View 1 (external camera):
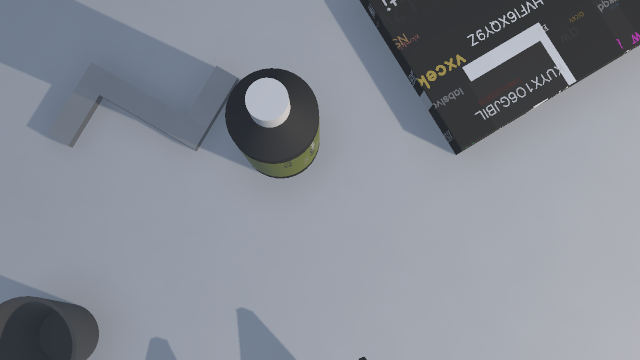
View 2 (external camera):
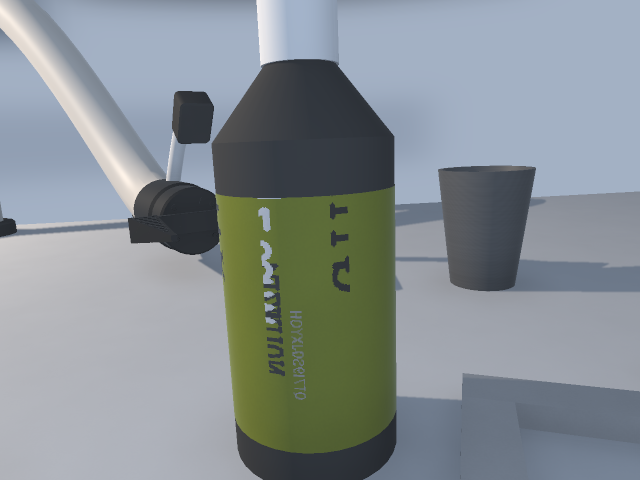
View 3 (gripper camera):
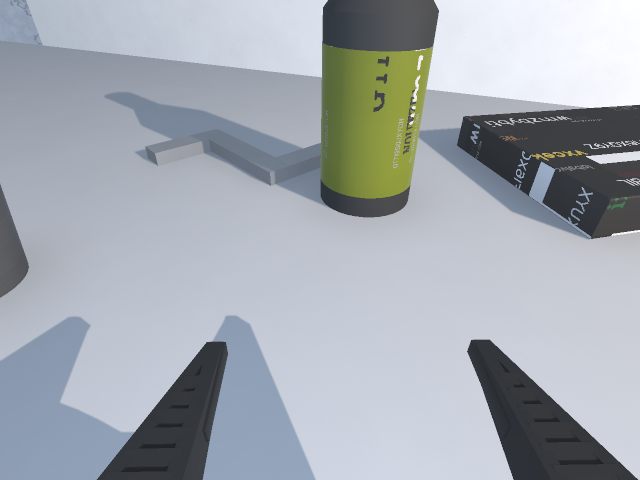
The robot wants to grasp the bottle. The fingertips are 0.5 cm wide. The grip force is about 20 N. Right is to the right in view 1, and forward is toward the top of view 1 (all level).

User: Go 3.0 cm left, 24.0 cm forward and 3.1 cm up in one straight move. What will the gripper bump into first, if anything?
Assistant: The bottle
